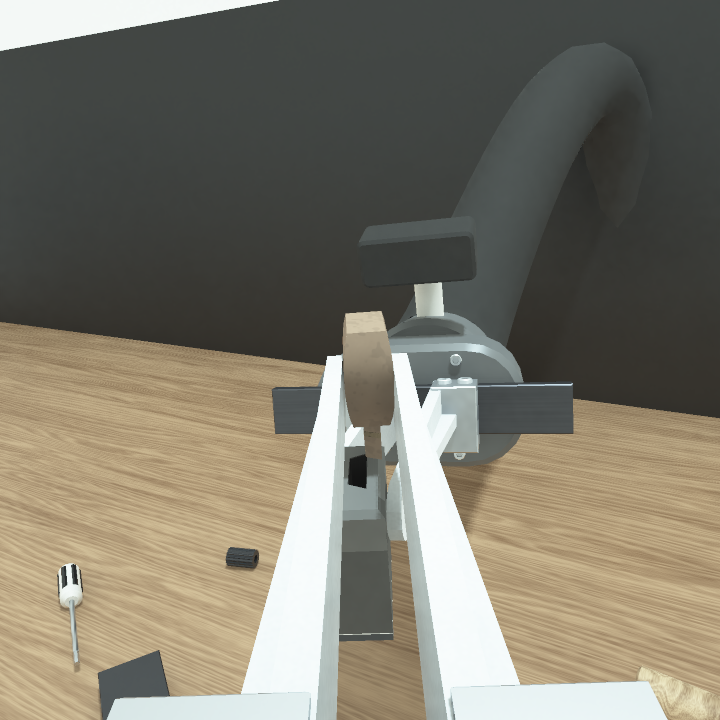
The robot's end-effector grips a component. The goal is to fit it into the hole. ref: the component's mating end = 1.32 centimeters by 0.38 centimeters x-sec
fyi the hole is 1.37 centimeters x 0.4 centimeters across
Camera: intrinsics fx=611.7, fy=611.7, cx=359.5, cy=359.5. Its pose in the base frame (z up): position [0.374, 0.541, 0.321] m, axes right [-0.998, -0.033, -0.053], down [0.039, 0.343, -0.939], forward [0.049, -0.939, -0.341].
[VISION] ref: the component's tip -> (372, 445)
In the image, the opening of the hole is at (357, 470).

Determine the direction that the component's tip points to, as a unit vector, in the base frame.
[-0.01, -0.07, -1.00]
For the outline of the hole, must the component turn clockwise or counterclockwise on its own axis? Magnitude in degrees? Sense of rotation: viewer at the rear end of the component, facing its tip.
4 deg clockwise
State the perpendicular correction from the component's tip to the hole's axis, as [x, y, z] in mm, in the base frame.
[3.6, 6.0, -0.6]
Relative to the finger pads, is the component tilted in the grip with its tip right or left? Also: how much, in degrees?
1 deg right
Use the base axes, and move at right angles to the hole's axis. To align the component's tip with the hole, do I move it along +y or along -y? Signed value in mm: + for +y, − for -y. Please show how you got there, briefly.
Move right ≈ -4.0 mm, along [-1.00, -0.06, 0.02]
Move to the far side ≈ -5.8 mm, along [0.07, -0.99, 0.09]
y: -4.0 × -0.06 + -5.8 × -0.99 = 6.0 mm
So: 6.0
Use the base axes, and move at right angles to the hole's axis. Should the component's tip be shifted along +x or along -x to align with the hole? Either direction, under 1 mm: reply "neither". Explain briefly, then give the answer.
Move right ≈ -4.0 mm, along [-1.00, -0.06, 0.02]
Move to the far side ≈ -5.8 mm, along [0.07, -0.99, 0.09]
x: -4.0 × -1.0 + -5.8 × 0.07 = 3.6 mm
So: +x
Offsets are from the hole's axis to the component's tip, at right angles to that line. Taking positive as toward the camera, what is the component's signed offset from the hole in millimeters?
-5.8 mm
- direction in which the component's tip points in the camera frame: [0.06, 0.91, 0.41]
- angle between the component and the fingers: 88 deg
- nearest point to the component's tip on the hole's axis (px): (356, 460)
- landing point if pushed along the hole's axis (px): (373, 455)
